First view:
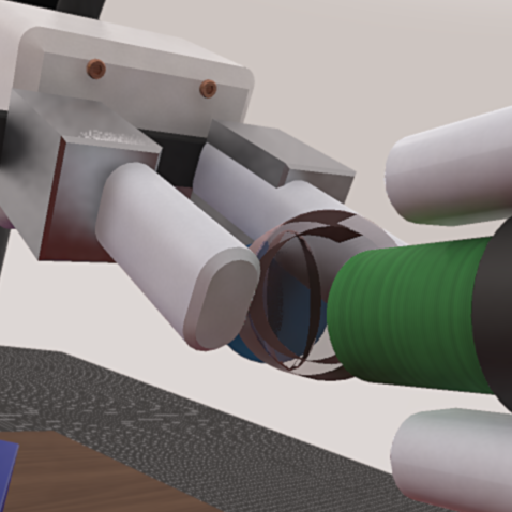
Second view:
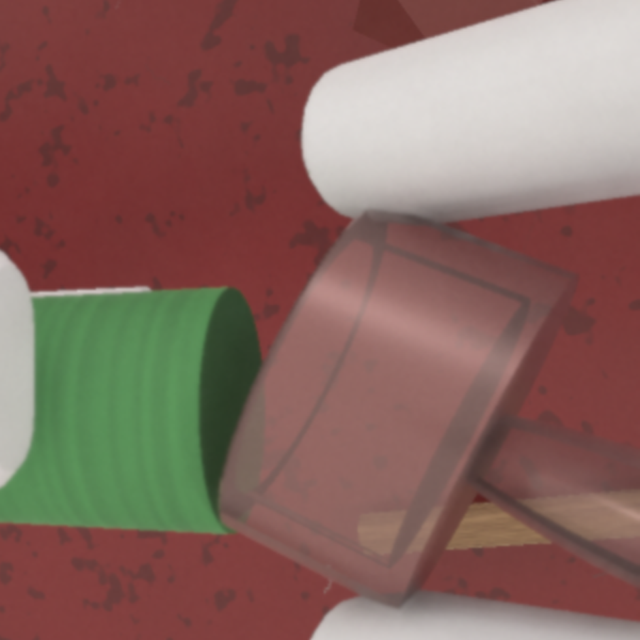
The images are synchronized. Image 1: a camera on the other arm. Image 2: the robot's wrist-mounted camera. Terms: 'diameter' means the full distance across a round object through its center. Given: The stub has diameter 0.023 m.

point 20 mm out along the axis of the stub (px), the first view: (299,317)
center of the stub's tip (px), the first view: (376,316)

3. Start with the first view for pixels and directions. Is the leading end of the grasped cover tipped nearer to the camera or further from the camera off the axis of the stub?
nearer

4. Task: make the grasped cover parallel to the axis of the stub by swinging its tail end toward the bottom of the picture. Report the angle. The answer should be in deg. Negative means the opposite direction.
-1
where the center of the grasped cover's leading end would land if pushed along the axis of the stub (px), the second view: (223,369)
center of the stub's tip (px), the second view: (234,410)
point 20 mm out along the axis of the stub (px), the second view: (470,410)
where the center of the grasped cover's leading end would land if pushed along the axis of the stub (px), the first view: (360,293)
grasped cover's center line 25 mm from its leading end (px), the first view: (294,299)
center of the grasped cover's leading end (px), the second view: (305,368)

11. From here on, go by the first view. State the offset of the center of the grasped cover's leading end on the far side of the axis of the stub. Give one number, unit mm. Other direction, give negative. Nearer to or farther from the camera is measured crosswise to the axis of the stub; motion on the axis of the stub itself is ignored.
-3.6

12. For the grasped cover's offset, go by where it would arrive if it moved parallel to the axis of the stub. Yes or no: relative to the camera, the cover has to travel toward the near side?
No
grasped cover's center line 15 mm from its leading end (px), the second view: (476,443)
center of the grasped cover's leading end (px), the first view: (330,295)
